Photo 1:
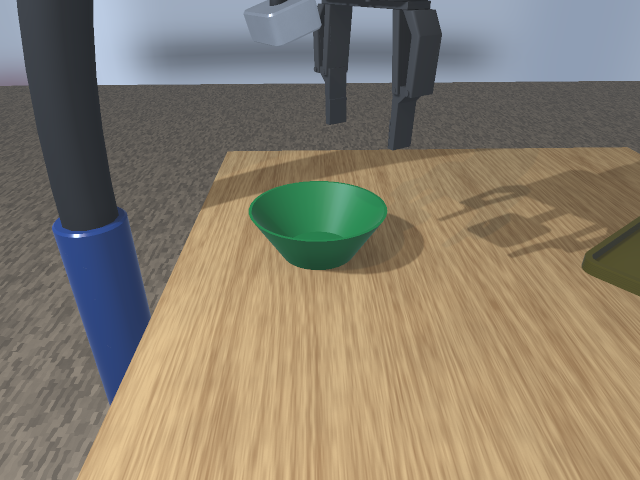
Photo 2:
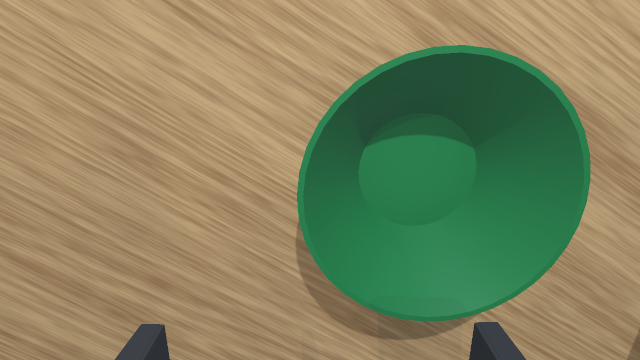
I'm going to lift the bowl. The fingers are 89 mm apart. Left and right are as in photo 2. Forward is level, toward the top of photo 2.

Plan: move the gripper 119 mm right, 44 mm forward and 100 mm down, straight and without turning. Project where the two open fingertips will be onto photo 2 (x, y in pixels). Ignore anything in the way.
[462, 139] and [633, 139]

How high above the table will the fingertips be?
60 mm

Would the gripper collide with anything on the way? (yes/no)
no
